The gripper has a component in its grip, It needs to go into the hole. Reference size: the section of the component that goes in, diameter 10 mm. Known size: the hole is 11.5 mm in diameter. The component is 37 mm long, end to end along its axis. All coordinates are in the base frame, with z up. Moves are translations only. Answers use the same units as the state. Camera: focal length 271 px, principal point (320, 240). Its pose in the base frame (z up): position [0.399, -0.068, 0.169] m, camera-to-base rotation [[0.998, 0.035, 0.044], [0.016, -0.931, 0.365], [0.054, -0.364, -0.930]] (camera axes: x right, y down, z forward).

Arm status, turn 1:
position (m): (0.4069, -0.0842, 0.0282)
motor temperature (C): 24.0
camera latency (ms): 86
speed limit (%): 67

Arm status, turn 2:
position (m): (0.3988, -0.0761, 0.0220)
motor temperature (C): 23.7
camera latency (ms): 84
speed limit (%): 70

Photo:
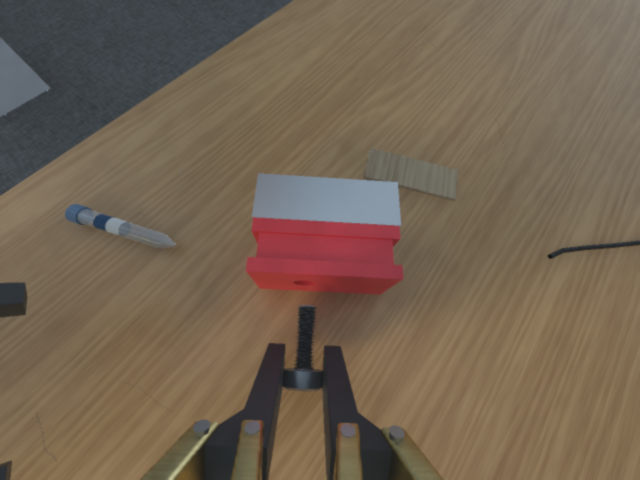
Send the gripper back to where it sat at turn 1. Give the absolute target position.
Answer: (0.4069, -0.0842, 0.0282)
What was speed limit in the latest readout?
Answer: 70%
